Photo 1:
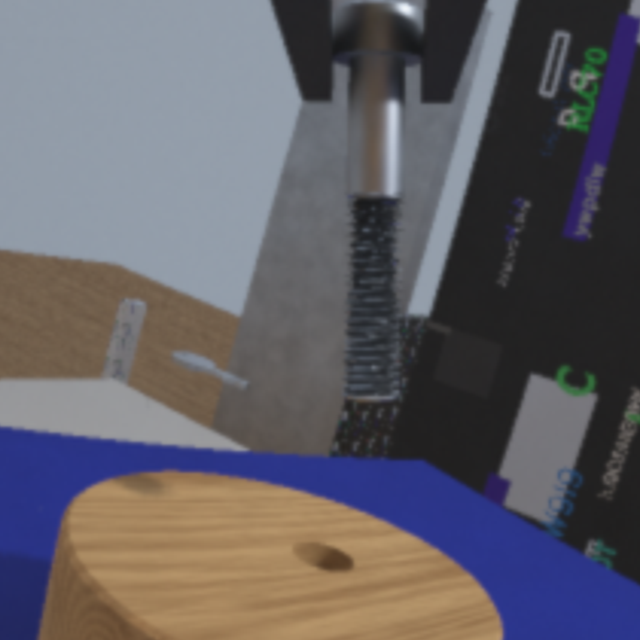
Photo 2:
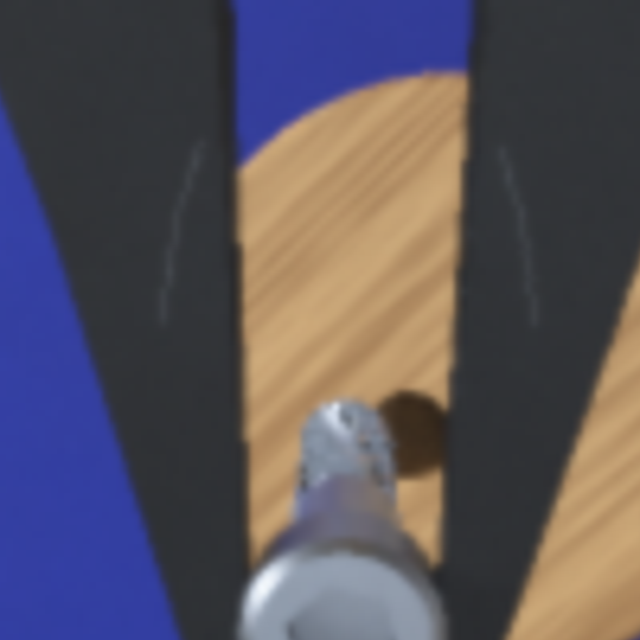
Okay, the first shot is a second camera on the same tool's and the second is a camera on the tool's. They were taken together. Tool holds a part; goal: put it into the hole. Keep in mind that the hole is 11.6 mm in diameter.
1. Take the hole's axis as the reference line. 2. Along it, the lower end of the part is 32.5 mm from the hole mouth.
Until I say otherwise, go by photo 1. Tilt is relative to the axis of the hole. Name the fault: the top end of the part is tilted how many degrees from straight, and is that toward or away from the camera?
2.1 degrees away from the camera

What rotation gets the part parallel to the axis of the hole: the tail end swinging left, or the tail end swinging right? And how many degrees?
Right, 15.1°

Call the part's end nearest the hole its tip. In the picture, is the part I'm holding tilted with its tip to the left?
No

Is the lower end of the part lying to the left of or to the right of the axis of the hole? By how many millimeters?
Left, 0.1 mm

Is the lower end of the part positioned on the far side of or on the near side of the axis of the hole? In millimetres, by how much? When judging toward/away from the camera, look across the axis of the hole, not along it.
Near side, 4.8 mm

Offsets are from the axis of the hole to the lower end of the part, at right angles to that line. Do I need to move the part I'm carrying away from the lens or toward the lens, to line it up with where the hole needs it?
I need to move it away from the lens.
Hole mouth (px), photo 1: (323, 556)
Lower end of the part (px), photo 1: (371, 396)
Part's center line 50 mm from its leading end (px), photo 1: (376, 98)
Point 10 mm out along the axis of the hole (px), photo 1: (338, 507)
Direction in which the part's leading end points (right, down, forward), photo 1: [-0.02, 1.00, -0.07]
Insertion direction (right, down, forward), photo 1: [-0.28, 0.96, -0.02]
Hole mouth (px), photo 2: (410, 435)
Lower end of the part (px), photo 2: (346, 441)
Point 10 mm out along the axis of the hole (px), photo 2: (391, 449)
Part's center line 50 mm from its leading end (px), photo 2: (344, 578)
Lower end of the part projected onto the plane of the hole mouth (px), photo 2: (414, 398)
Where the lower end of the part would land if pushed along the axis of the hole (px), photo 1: (319, 566)
